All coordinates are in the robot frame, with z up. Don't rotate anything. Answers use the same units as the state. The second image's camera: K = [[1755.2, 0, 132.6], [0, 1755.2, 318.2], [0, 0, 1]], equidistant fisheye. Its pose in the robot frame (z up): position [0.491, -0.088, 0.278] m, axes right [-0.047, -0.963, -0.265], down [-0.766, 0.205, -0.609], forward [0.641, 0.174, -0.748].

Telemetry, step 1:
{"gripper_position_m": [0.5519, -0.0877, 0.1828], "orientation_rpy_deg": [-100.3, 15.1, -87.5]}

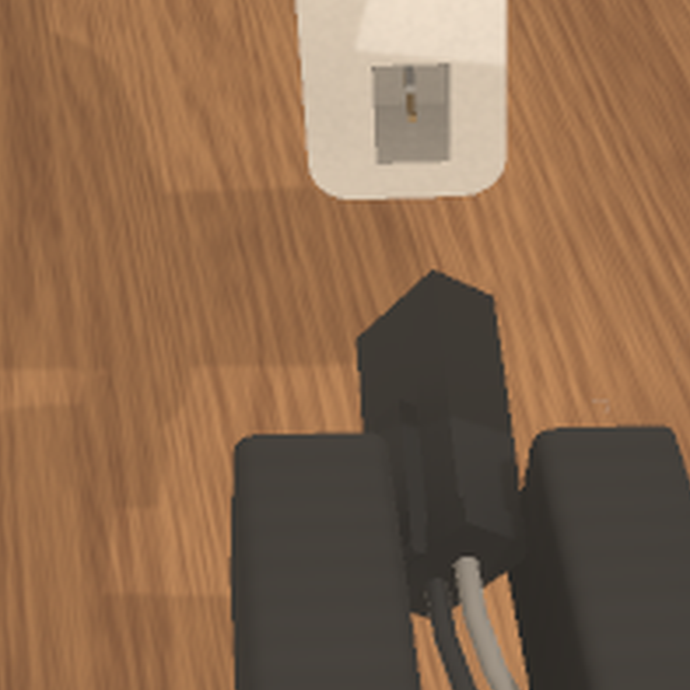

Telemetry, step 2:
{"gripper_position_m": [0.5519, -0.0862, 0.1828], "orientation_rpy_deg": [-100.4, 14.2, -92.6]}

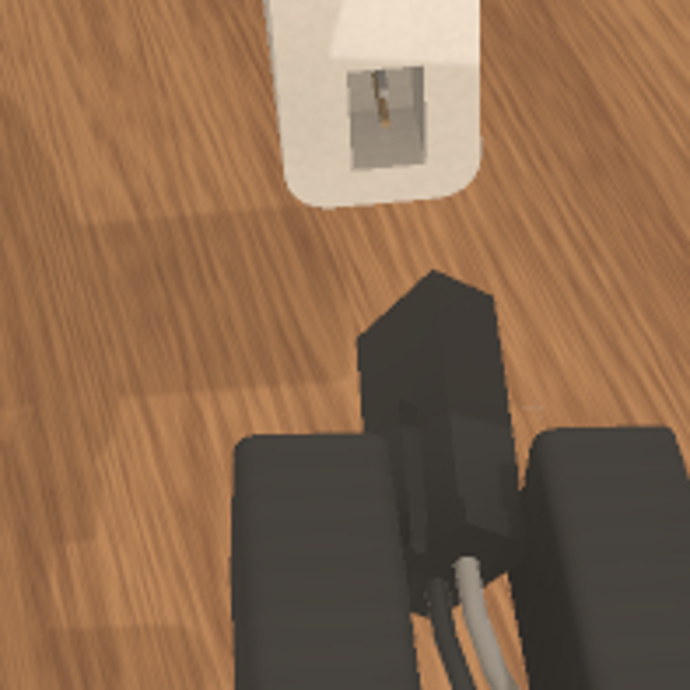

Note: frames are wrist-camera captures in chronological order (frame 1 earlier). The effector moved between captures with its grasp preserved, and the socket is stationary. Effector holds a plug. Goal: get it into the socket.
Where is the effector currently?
[0.5519, -0.0862, 0.1828]
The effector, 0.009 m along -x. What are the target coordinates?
[0.5429, -0.0862, 0.1828]
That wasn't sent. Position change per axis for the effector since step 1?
[0.0000, 0.0015, 0.0000]
